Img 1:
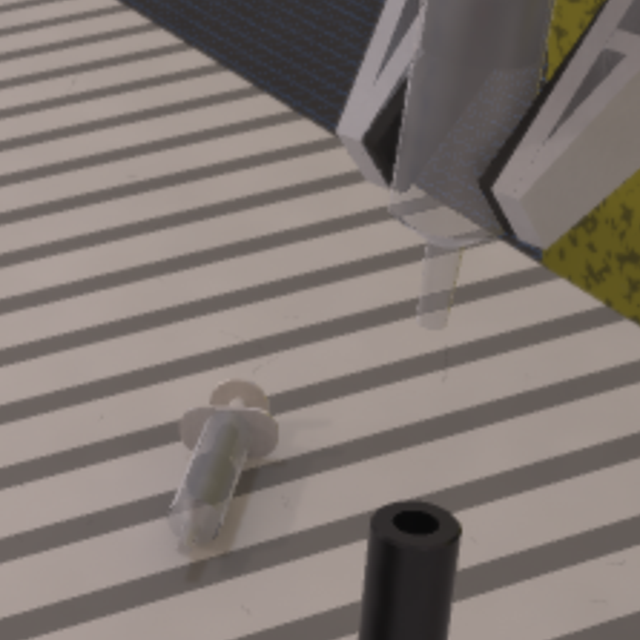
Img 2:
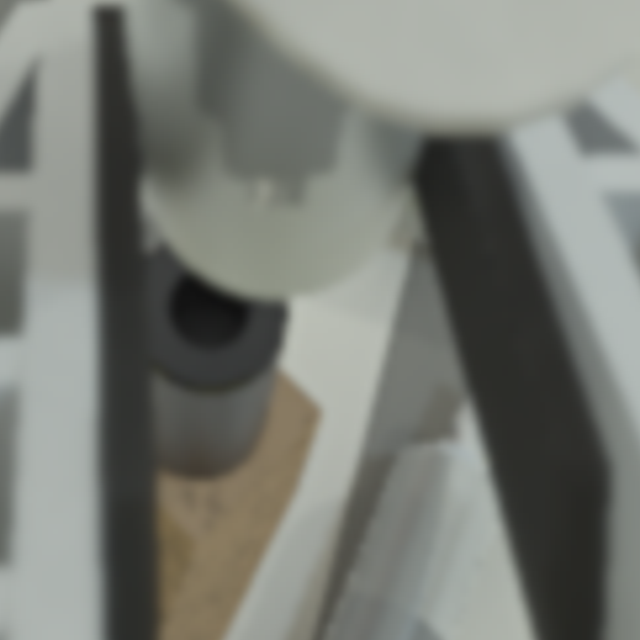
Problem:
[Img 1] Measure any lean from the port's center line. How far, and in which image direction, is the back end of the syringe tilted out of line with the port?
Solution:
3.1° to the right
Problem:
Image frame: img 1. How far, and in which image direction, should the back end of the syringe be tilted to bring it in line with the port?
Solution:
3.1° to the left
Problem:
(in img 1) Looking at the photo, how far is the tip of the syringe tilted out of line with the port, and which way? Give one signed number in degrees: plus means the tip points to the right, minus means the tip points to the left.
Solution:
-3.1°
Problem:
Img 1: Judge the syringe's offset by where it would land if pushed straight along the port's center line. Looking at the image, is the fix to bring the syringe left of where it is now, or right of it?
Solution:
The fix is to bring it right.
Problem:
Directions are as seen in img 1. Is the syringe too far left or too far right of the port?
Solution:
left
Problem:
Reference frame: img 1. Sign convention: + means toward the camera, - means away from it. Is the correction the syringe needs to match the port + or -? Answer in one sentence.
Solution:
The correction is +.
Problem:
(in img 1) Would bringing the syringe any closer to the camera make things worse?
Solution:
No
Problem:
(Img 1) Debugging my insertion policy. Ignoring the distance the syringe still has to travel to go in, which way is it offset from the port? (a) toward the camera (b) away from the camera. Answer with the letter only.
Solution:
b
